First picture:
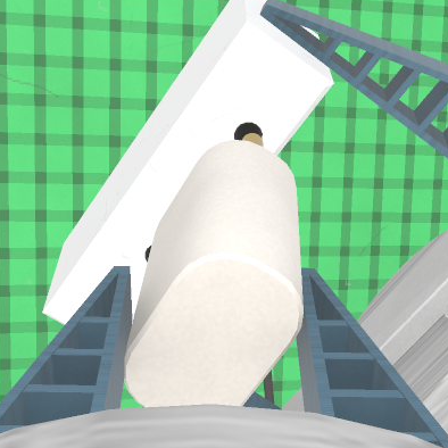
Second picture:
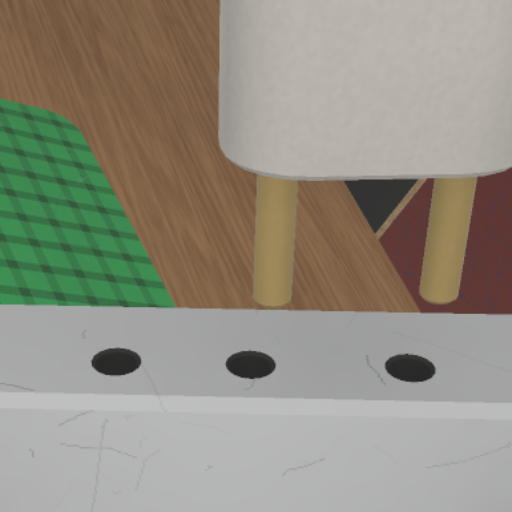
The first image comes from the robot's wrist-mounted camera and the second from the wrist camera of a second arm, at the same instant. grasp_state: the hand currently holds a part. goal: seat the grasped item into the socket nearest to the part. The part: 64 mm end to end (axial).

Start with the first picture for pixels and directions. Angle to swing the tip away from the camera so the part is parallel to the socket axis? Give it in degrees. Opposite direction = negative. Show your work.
Tip at (227, 179)
50 mm back along its center line: (214, 300)
If it were straight, that would be at (229, 306)
The difference has a component of 5.6 px nearer to the camera
At about 5.3 px/mm, that's 5.6 / 5.3 = 1.1 mm
Its rear end leans asin(1.1 / 50) = 1° that way, so its tip points further from the camera
Answer: -1

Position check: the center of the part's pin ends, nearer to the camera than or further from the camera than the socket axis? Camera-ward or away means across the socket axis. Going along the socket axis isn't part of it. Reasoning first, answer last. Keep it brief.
The first picture: tip at (227, 179), socket at (222, 170)
The second picture: tip at (355, 299), socket at (330, 366)
Let g be the gap along the axis, d the offset away from the first picture's camera, and s the offset to the right in the first picture
s ≈ 1.1 mm
In the first picture it looks 2.0 mm out along the axis: 0.39 g + 0.92 d - 0.01 s = 2.0
In the second picture it looks 7.8 mm out along the axis: 0.83 g - 0.38 d - 0.4 s = 7.8
Solving: g = 9.2 mm, d = -1.7 mm
Answer: nearer

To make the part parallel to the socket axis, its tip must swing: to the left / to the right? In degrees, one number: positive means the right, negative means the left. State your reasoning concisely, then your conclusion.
Tip at (227, 179)
50 mm back along its center line: (214, 300)
If it were straight, that would be at (229, 306)
The difference has a component of 14.6 px to the left
At about 6.21 px/mm, that's 14.6 / 6.21 = 2.4 mm
Its rear end leans asin(2.4 / 50) = 3° that way, so its tip points to the right
Answer: -3

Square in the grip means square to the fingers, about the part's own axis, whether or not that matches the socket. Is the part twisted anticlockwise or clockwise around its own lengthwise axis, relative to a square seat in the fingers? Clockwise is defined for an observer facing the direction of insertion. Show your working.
Across its tip, its midline runs from (219, 174) to (236, 184)
Square in the fingers, that would run from (217, 179) to (237, 180)
So it's rolled about 30° clockwise
Answer: clockwise

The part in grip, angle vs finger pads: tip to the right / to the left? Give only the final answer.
right

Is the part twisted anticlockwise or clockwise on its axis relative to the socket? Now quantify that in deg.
4 deg anticlockwise
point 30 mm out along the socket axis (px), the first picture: (222, 233)
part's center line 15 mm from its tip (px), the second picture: (367, 171)
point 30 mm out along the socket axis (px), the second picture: (356, 119)
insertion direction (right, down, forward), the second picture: [0.00, 0.77, 0.64]
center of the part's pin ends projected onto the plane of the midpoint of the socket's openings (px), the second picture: (347, 366)
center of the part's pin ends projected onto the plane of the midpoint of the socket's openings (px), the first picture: (227, 162)
